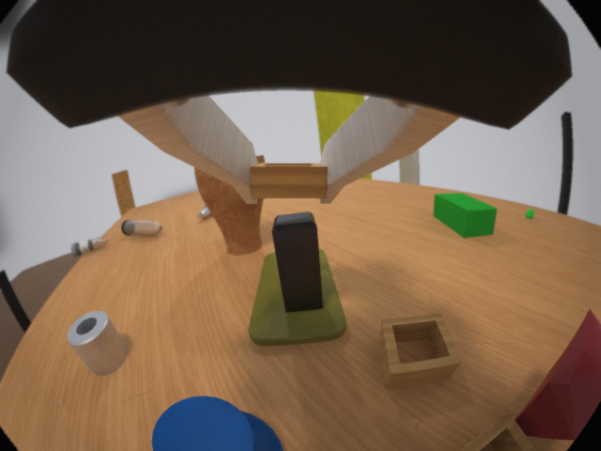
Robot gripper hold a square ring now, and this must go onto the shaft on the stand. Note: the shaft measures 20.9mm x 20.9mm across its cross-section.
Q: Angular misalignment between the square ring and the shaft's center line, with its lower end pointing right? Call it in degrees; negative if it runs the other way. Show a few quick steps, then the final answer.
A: Lower end at (288, 191)
10 mm back along its center line: (288, 171)
If it were straight, that would be at (286, 171)
The difference has a component of 2.6 px right
At about 2.12 px/mm, that's 2.6 / 2.12 = 1.2 mm
Its top leans asin(1.2 / 10) = 7° that way, so its lower end points left
Final answer: -7
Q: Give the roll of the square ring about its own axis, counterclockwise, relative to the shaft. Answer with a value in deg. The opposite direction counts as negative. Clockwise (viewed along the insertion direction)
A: 1
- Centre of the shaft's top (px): (293, 218)
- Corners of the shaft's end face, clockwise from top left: (277, 215), (309, 211), (311, 221), (275, 225)
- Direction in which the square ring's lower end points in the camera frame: [0.00, 0.95, 0.32]
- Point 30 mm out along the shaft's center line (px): (286, 157)
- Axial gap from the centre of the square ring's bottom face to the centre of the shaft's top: 13.6 mm
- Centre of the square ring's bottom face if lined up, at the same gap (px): (290, 191)
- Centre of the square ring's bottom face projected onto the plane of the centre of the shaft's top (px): (292, 218)
